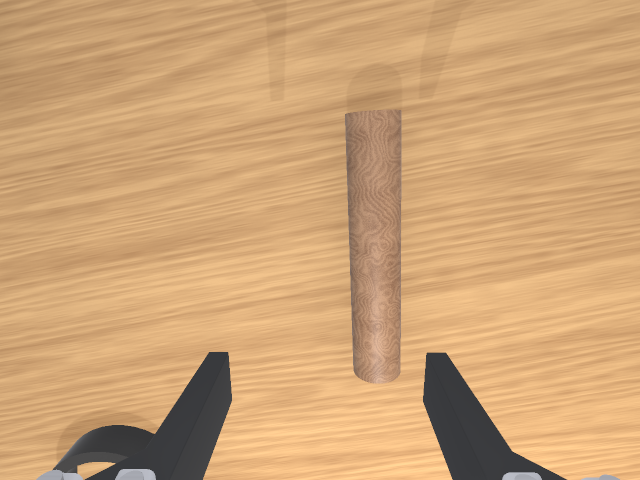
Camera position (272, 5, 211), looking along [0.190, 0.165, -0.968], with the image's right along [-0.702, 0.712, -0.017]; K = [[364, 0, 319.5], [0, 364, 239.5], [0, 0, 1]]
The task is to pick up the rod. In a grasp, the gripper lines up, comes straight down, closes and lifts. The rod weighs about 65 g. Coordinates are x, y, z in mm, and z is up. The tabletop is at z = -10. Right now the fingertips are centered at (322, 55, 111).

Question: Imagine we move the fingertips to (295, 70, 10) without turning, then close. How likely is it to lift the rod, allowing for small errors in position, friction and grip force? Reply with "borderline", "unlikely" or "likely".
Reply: borderline

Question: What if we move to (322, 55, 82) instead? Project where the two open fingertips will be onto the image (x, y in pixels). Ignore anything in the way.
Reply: (249, 333) and (406, 333)

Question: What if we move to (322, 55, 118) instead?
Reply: (224, 392) and (431, 393)

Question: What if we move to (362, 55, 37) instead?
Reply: (216, 338) and (331, 338)

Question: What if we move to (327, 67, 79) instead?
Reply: (264, 353) and (414, 354)

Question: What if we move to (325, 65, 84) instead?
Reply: (262, 355) and (418, 355)

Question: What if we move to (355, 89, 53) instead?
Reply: (267, 389) and (389, 389)

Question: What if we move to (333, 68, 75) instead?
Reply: (258, 360) and (404, 360)

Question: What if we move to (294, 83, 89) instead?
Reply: (351, 340) and (516, 341)
